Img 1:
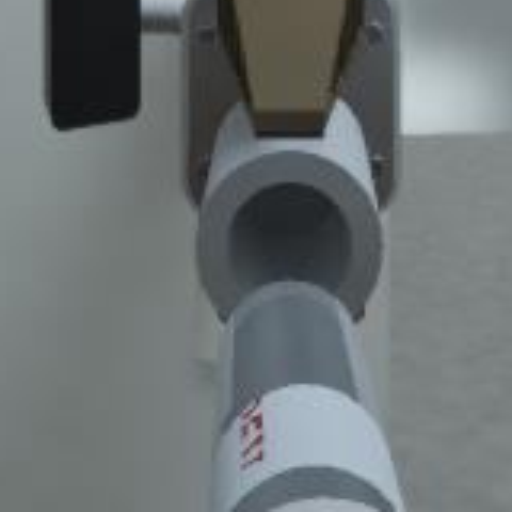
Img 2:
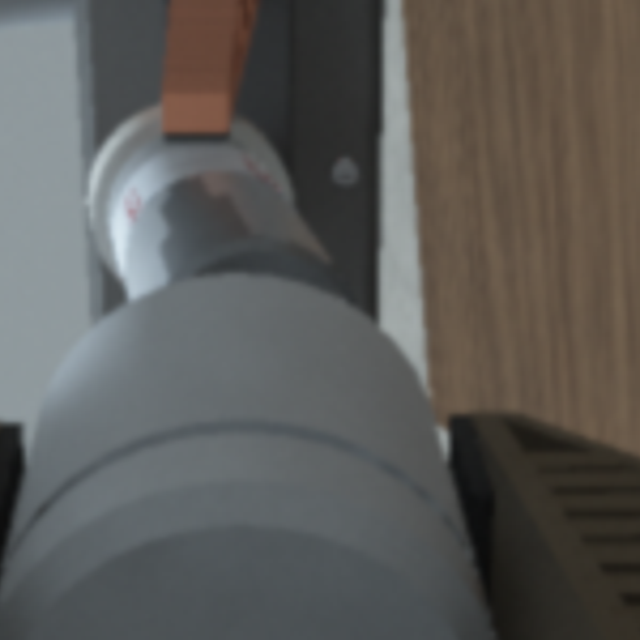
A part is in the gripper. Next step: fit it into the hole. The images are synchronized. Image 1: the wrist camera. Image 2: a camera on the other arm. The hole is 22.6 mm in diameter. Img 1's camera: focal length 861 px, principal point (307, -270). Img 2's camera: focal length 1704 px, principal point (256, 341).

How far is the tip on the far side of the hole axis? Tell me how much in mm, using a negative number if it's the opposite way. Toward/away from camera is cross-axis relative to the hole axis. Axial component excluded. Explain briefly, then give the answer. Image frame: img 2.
Img 2: tip at (256, 345), hole at (236, 464)
Img 1: tip at (288, 357), hole at (289, 247)
Let g be the gap along the axis, d the offset away from img 2's camera, and s the offset to the right in img 2
s ≈ 2.1 mm
In img 2 it looks 11.6 mm out along the axis: 0.44 g - 0.9 d + 0.02 s = 11.6
In img 1 it looks 0.1 mm across the axis (right is positive): 1.0 d = 0.1
Solving: g = 26.5 mm, d = 0.1 mm
Answer: 0.1

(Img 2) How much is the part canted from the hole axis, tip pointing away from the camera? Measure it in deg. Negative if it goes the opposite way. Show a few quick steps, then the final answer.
Tip at (256, 345)
50 mm back along its center line: (195, 217)
If it were straight, that would be at (249, 193)
The difference has a component of 20.9 px away from the camera
At about 7.67 px/mm, that's 20.9 / 7.67 = 2.7 mm
Its back end leans asin(2.7 / 50) = 3° that way, so its tip points towards the camera
Answer: -3
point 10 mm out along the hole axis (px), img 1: (288, 279)
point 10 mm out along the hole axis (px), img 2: (235, 414)
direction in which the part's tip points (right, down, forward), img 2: [0.15, 0.32, -0.94]
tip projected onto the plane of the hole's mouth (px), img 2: (262, 465)
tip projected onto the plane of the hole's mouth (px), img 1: (289, 259)

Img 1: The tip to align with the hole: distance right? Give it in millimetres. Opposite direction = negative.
-0.1
